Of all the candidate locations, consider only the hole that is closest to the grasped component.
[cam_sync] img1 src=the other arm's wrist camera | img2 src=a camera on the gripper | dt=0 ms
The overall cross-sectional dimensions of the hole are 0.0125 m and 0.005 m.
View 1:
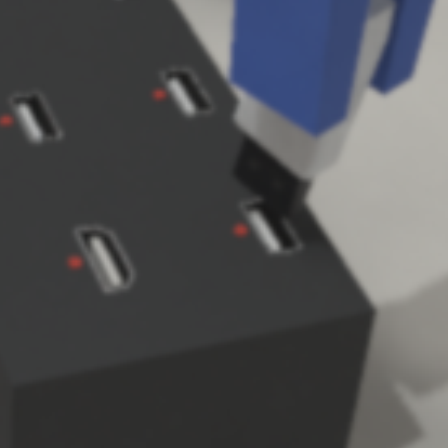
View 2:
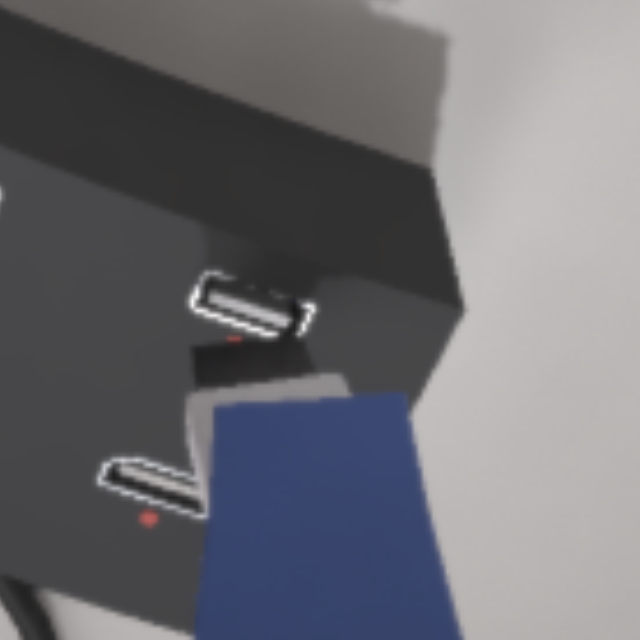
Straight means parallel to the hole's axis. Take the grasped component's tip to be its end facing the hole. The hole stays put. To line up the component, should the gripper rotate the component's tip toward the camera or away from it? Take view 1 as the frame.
Rotate the tip 6° toward the camera.
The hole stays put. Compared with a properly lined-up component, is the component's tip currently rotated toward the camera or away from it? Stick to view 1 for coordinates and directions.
The tip is rotated 6° away from the camera.
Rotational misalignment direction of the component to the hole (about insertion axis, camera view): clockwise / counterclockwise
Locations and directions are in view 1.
counterclockwise
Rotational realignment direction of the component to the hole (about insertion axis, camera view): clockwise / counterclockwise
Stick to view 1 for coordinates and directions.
clockwise
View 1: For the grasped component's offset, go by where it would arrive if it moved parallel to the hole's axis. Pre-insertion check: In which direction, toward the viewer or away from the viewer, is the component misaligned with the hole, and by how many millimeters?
Toward the viewer, 1.2 mm
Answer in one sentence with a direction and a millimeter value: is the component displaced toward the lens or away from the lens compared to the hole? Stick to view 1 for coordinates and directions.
It is displaced 1.2 mm toward the lens.
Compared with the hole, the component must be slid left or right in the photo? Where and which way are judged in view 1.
Right
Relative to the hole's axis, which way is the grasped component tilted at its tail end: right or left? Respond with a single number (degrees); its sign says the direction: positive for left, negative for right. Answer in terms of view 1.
-8
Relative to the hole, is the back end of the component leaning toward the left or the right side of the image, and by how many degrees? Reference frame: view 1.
Toward the right side, 8 degrees
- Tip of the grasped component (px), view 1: (266, 192)
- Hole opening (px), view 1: (270, 225)
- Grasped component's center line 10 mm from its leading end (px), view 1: (282, 150)
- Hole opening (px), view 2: (251, 307)
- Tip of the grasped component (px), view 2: (247, 355)
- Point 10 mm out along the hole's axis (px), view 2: (250, 351)
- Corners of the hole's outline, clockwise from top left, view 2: (207, 272), (311, 307), (295, 341), (192, 306)
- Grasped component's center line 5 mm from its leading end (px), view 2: (254, 378)
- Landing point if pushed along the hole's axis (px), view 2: (248, 320)
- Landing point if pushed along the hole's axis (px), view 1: (261, 229)
